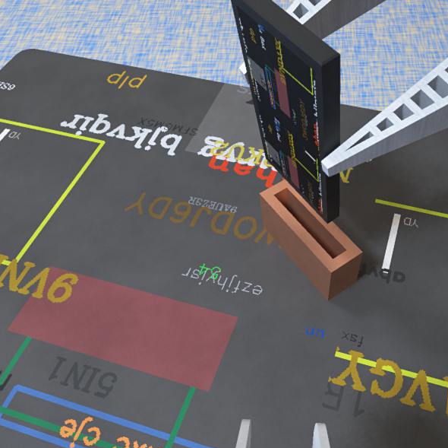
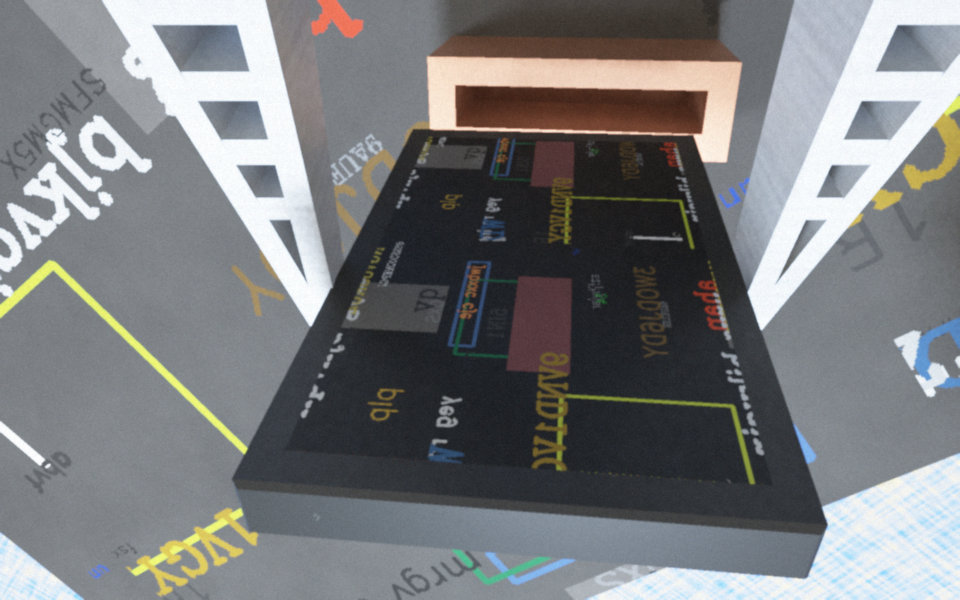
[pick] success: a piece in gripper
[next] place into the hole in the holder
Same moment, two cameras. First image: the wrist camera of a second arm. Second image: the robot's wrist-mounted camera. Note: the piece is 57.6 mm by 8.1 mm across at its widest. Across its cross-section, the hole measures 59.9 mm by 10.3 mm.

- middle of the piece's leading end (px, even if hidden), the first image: (301, 186)
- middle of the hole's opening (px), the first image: (308, 221)
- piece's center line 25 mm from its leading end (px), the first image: (297, 156)
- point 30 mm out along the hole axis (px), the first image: (309, 187)
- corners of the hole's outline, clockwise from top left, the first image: (273, 195), (286, 187), (346, 250), (332, 259)
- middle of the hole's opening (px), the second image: (577, 109)
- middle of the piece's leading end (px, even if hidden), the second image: (550, 149)
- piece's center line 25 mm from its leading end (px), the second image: (545, 202)
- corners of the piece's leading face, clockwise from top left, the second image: (417, 130), (689, 137), (684, 167), (419, 160)
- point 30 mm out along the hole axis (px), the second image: (574, 143)
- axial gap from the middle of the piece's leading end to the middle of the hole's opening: 28 mm
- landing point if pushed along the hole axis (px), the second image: (556, 117)
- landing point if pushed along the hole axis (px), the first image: (301, 217)
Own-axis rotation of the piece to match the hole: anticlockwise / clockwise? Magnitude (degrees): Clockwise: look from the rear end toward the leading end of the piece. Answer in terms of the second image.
0°
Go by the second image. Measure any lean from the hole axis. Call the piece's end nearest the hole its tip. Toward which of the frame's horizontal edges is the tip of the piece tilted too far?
Toward the top edge
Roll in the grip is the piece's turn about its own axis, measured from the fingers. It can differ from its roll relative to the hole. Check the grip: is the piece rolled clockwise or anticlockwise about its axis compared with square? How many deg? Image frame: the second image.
anticlockwise, 1°
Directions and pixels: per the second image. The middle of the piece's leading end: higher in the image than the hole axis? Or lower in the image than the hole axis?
lower
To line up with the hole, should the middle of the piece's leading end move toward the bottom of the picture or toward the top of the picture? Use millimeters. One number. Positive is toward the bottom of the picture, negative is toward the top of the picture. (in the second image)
-2
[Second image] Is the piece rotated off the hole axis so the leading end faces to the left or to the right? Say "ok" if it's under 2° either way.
ok
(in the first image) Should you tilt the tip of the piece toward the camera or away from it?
toward
